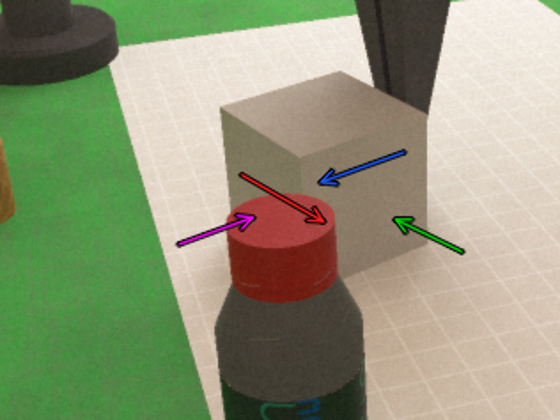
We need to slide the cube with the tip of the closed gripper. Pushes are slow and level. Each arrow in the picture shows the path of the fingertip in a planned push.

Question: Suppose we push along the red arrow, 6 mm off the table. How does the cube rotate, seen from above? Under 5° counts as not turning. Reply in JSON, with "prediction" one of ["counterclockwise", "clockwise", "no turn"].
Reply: {"prediction": "no turn"}
